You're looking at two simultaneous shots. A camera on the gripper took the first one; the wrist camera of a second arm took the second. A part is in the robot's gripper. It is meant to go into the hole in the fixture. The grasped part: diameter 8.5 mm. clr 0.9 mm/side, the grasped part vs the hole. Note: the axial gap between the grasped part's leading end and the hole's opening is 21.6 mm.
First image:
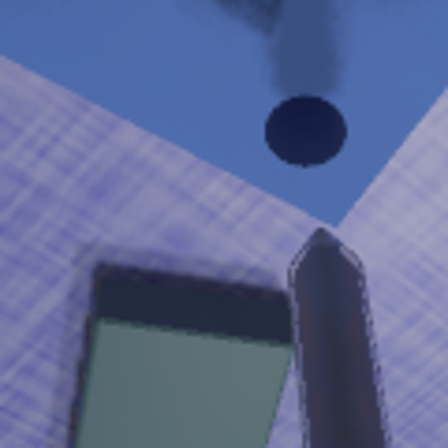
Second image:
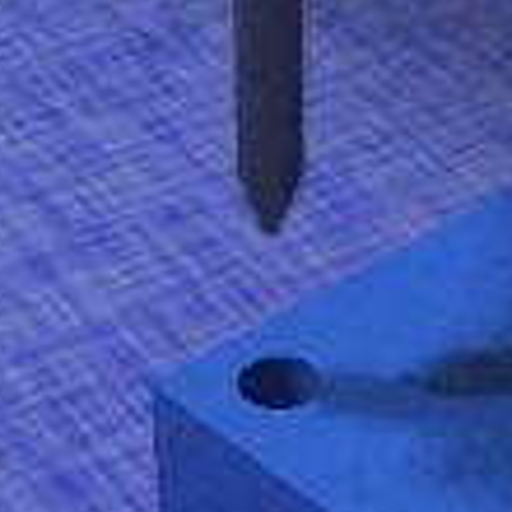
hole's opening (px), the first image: [305, 132]
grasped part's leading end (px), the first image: [321, 235]
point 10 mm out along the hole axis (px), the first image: [311, 175]
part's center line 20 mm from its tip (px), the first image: [335, 345]
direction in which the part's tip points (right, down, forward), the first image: [-0.19, -0.66, 0.73]
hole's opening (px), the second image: [279, 382]
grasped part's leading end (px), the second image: [270, 234]
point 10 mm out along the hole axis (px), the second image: [279, 315]
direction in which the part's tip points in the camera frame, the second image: [-0.01, 0.77, 0.64]
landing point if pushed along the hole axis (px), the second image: [272, 383]
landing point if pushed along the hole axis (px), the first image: [308, 137]

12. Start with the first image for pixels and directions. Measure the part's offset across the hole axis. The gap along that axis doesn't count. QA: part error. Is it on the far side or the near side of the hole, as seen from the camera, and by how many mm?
Far side, 1 mm
